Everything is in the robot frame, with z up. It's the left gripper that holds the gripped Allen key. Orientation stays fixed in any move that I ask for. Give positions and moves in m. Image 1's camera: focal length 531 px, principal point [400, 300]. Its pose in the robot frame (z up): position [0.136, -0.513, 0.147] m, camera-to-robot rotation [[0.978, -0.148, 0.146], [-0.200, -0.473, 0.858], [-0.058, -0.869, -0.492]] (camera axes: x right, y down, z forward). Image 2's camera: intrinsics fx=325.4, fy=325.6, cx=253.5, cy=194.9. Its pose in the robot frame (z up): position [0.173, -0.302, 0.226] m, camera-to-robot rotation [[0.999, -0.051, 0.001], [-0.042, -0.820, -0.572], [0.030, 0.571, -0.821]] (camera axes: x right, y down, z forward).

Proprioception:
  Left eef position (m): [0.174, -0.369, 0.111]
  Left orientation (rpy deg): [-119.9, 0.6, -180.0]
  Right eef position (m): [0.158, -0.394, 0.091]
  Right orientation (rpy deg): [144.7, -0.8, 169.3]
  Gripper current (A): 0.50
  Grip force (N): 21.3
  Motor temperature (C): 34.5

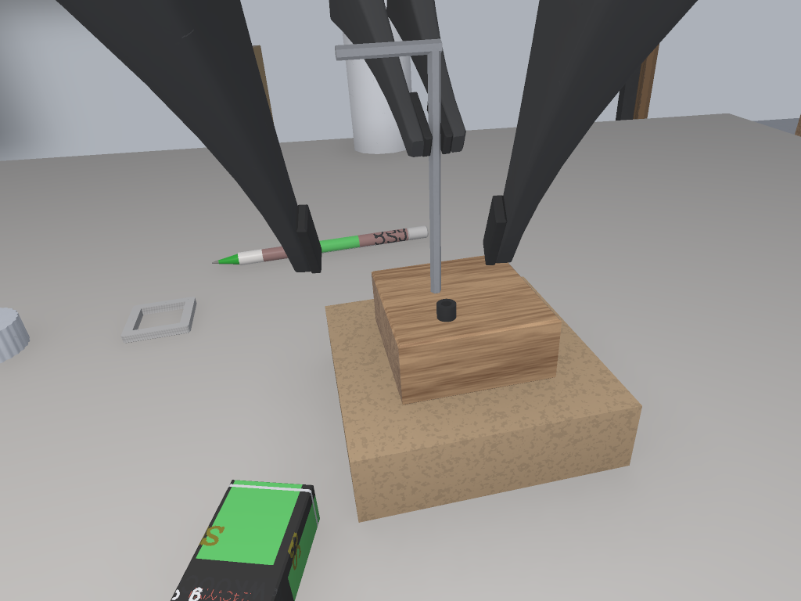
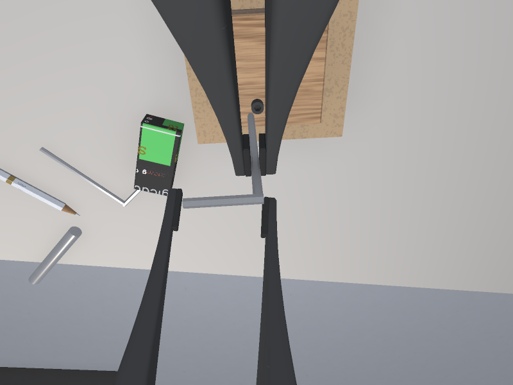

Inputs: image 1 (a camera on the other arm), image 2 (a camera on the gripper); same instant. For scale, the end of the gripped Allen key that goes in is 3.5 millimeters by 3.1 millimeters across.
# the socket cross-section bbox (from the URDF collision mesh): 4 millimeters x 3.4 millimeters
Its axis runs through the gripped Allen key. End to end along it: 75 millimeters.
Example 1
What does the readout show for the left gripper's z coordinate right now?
0.111 m
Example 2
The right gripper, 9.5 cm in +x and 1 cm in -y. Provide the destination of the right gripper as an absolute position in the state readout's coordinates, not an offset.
[0.253, -0.404, 0.091]
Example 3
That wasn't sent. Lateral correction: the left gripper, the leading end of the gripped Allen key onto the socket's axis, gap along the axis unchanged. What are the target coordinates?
[0.178, -0.367, 0.111]
